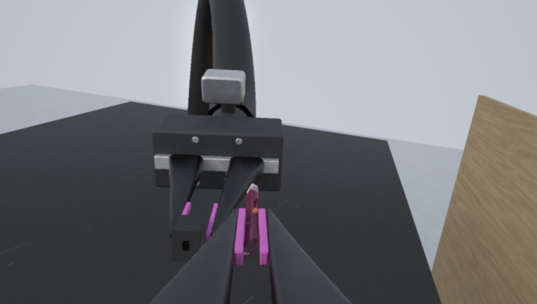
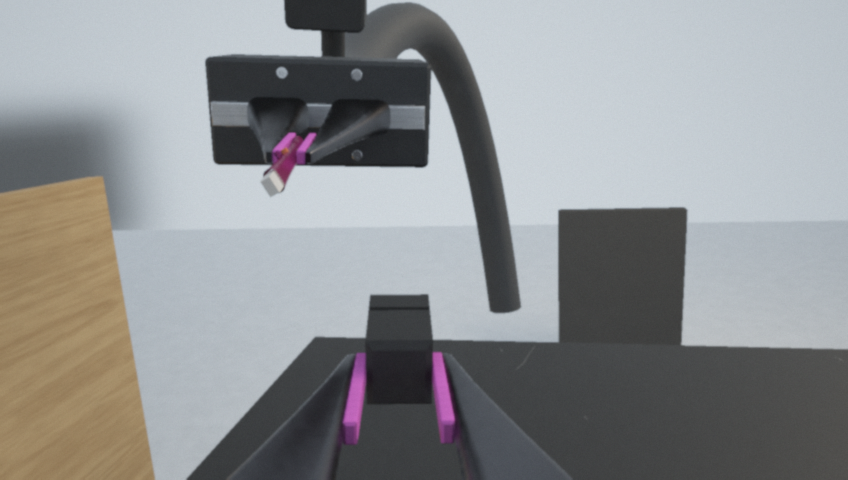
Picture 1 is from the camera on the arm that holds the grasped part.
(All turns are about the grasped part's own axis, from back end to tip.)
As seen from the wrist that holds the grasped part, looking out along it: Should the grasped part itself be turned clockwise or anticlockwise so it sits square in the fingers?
anticlockwise
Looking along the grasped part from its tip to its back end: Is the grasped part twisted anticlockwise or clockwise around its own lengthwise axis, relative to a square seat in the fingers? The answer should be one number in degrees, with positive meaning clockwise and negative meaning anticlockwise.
-30.1
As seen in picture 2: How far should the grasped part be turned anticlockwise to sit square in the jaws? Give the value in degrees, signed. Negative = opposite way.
-30.1
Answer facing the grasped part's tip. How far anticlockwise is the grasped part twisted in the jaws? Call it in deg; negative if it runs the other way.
30.1
